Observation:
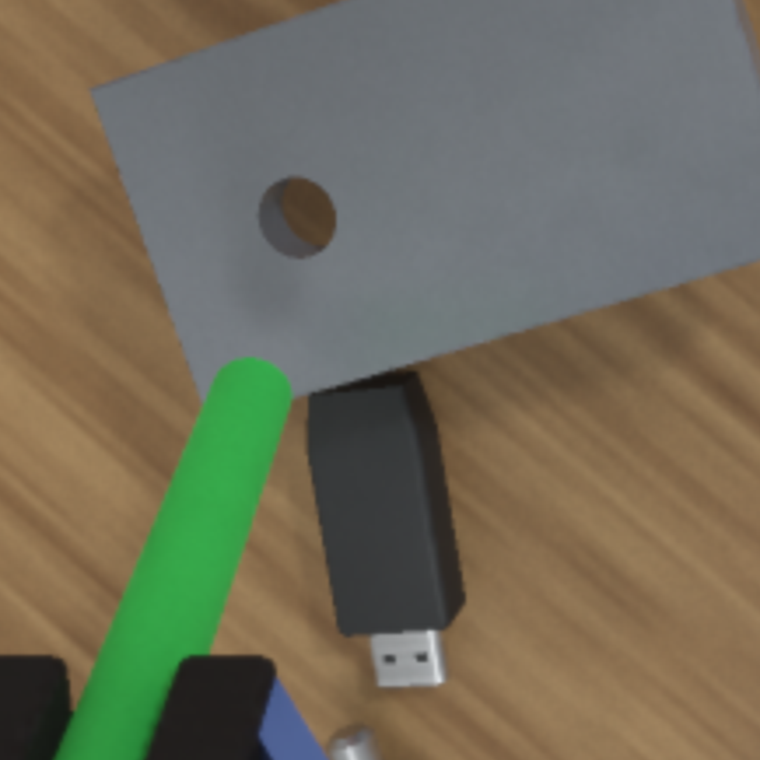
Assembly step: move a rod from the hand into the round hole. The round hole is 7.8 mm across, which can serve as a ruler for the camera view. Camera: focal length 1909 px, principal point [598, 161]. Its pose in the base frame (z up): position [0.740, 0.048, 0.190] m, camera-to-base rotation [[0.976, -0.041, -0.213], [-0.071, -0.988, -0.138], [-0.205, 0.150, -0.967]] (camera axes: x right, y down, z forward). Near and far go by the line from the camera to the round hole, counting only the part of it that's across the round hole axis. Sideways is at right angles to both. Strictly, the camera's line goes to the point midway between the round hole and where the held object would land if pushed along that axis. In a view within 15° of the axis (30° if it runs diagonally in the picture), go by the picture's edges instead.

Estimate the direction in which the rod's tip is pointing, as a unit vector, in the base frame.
[-0.19, 0.21, -0.96]

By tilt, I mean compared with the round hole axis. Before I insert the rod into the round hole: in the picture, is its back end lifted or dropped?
Dropped

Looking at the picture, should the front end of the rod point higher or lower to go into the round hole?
lower
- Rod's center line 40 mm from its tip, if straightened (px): [30, 549]
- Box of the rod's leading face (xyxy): [211, 357, 292, 429]
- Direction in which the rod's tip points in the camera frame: [0.00, -0.34, 0.94]
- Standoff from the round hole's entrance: 11 mm

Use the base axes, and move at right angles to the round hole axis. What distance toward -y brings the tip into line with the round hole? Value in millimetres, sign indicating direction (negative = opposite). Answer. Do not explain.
-14

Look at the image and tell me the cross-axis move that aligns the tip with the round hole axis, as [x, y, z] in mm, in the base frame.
[1.5, 13.9, 0.0]

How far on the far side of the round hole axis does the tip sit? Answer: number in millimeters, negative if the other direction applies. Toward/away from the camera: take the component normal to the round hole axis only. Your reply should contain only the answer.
8

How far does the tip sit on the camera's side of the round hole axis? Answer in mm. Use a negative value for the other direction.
-8

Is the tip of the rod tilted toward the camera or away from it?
away

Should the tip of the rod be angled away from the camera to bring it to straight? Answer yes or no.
no
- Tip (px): [251, 394]
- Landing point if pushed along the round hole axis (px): [296, 362]
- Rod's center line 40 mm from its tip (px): [153, 658]
